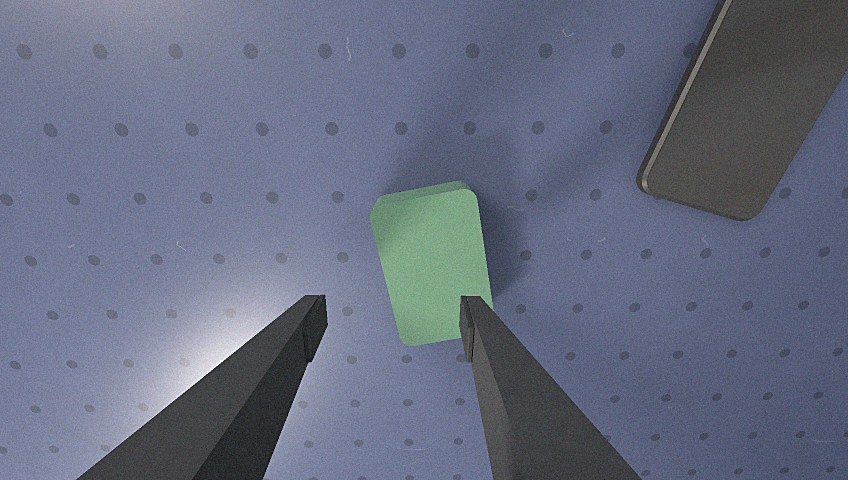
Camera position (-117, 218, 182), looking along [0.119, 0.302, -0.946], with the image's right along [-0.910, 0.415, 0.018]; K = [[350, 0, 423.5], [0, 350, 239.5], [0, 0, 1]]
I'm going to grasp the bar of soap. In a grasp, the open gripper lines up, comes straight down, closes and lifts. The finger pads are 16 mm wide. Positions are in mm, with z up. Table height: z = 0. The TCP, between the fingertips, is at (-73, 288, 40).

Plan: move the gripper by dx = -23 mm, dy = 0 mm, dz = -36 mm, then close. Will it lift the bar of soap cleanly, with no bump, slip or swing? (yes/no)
yes

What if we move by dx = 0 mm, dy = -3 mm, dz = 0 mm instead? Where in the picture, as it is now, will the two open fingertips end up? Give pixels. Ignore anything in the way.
(323, 304) and (457, 305)

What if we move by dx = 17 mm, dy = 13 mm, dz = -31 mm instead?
(324, 311) and (433, 312)

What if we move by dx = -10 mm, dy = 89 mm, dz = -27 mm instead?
(425, 399) and (525, 399)
